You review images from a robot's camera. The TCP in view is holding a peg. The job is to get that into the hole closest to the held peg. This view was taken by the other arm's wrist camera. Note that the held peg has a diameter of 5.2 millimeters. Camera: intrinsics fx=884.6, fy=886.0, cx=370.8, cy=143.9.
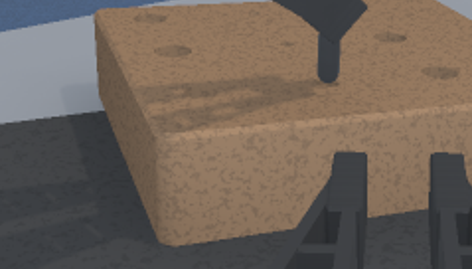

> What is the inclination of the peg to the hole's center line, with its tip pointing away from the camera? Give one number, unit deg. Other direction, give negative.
21
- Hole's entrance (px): (327, 81)
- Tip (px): (327, 80)
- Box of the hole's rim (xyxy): [315, 77, 338, 85]
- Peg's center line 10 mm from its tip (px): (329, 47)
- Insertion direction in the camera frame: [-0.06, 0.91, 0.40]
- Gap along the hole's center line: 0.3 mm
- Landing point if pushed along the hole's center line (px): (327, 81)
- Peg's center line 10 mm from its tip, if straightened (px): (329, 40)
